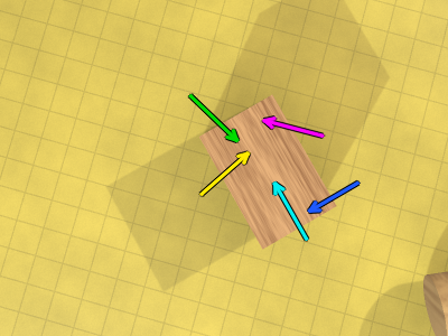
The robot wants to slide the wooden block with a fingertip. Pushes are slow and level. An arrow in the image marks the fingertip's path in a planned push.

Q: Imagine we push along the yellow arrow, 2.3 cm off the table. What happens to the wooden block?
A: It slides, and turns clockwise by about 15° (seen from above).
